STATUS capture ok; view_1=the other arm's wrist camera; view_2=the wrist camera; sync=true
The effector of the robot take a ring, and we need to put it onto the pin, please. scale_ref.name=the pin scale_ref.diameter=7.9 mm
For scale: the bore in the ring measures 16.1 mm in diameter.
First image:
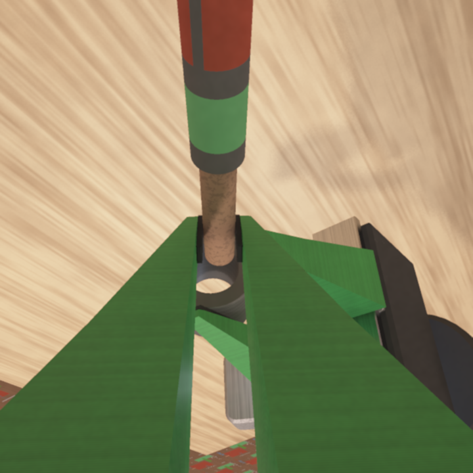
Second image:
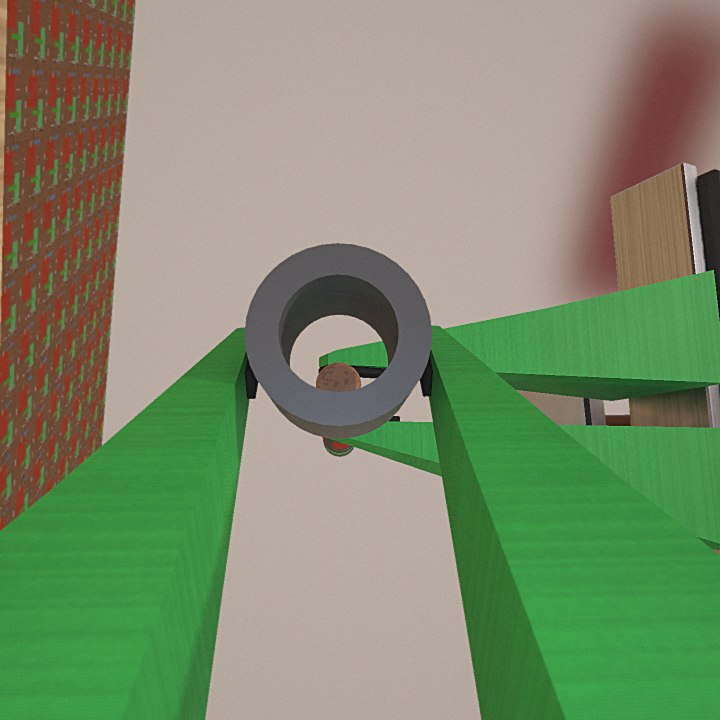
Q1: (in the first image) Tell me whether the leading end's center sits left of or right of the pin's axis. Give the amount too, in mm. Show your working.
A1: Leading end at (210, 267), pin at (219, 254)
Gap along the axis ≈ 6.6 mm
Pushed straight on, it lands at (210, 255)
Its miss has a component of 9.4 px left
Scale that way ≈ 3.7 px/mm
Offset = 9.4 / 3.7 = 2.5 mm
Answer: left, 2.5 mm
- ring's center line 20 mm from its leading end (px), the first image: (212, 298)
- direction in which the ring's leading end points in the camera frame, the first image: [0.02, -0.55, -0.84]
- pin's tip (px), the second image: (338, 383)
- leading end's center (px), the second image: (339, 362)
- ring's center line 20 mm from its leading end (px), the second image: (338, 335)
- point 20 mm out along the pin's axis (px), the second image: (338, 362)
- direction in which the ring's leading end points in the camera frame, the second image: [-0.03, 0.19, 0.98]
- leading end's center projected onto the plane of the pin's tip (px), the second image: (339, 369)
